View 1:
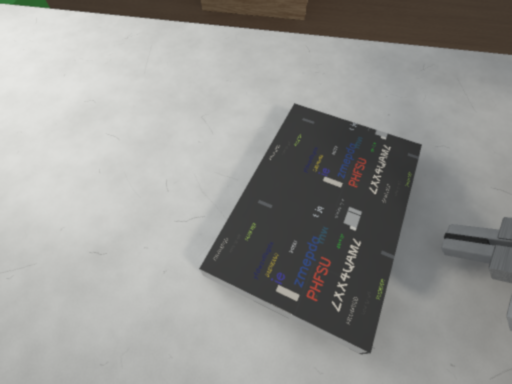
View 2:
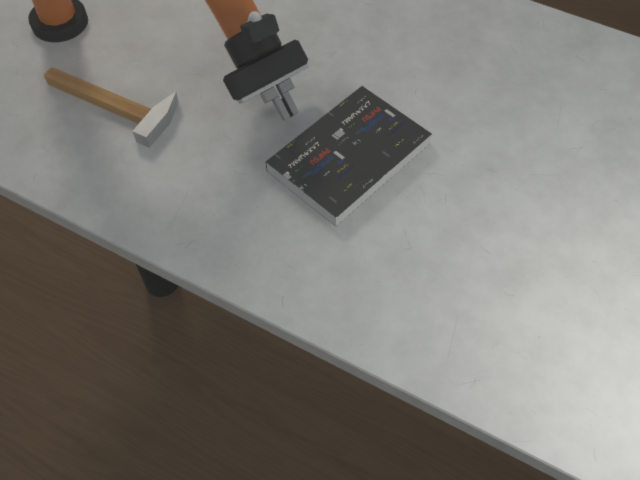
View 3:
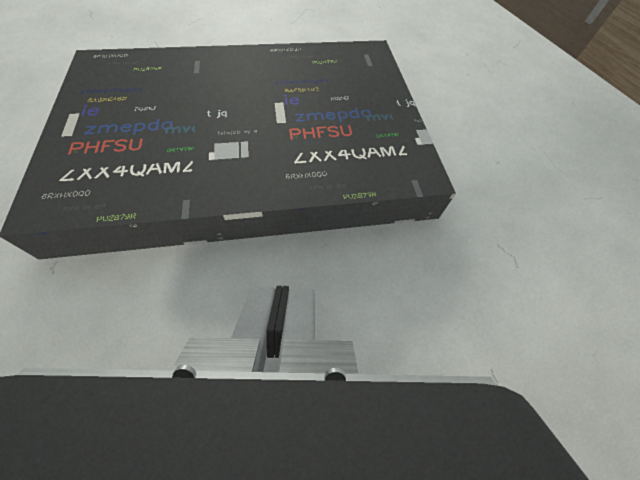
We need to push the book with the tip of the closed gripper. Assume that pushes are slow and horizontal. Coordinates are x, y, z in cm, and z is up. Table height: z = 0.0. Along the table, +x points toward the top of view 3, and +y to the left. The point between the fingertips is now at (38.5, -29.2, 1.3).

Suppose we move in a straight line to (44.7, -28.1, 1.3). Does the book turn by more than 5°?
No.

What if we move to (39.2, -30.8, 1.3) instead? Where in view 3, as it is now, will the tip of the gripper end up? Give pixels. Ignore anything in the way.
(322, 280)

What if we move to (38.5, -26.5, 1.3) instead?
(214, 296)

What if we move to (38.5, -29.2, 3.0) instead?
(280, 282)
